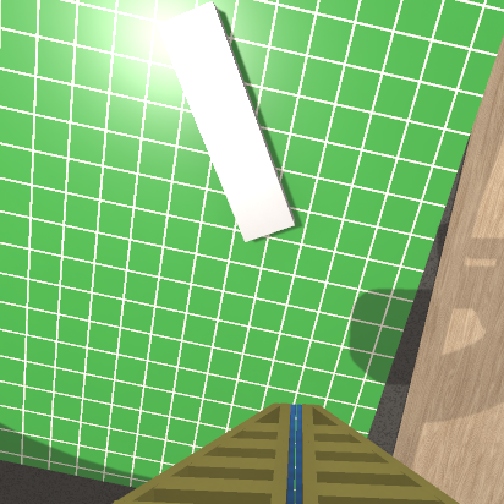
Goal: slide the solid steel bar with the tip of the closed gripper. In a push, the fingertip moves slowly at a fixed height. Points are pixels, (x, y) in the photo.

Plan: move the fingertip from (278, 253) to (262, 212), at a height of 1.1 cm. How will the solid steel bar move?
It slides along with almost no turn.
